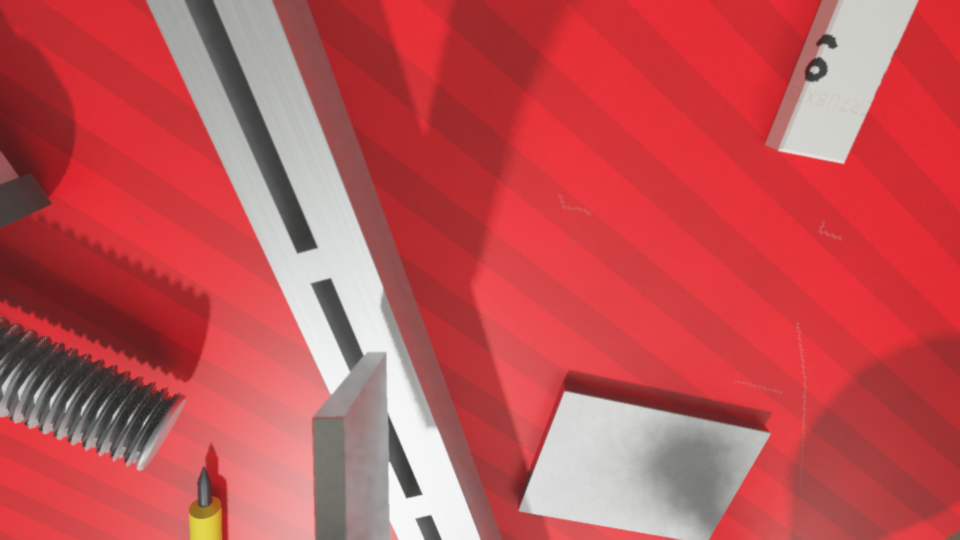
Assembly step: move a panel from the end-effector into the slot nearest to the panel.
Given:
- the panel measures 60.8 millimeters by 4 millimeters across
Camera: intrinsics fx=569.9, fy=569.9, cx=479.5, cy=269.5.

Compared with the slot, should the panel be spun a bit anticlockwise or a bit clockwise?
anticlockwise
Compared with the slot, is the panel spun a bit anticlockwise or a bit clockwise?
clockwise
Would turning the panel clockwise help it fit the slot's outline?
No.
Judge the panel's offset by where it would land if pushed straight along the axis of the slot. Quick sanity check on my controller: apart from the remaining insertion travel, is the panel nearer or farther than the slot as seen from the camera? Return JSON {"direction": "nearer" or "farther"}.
{"direction": "farther"}
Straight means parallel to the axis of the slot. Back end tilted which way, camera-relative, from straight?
Toward the camera.
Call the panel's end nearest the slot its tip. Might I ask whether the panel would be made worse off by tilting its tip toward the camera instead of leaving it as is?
No
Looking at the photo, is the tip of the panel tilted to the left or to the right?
To the right.
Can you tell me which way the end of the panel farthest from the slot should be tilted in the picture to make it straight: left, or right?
Right
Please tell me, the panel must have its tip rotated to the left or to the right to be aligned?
To the left.
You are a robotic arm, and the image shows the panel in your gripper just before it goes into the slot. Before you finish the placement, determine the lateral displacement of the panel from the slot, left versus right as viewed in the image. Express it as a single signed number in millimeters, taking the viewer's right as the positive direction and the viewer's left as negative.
+5.9 mm
